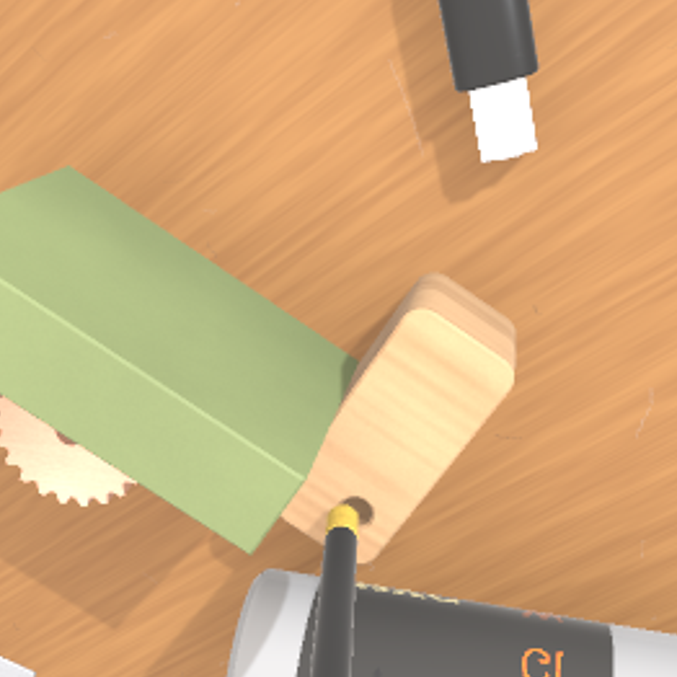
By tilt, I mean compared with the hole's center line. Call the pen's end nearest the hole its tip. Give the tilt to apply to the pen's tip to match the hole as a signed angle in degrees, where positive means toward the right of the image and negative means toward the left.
+7°
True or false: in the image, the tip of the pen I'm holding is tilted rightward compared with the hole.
False
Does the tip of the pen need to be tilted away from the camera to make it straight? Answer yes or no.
no
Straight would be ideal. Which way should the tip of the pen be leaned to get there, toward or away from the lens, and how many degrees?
Toward the lens, 4°
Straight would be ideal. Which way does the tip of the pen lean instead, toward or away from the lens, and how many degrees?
Away from the lens, 4°
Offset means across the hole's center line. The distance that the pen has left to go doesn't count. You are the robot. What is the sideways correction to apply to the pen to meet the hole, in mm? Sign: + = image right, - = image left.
+2 mm
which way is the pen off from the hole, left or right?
left
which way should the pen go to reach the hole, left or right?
right
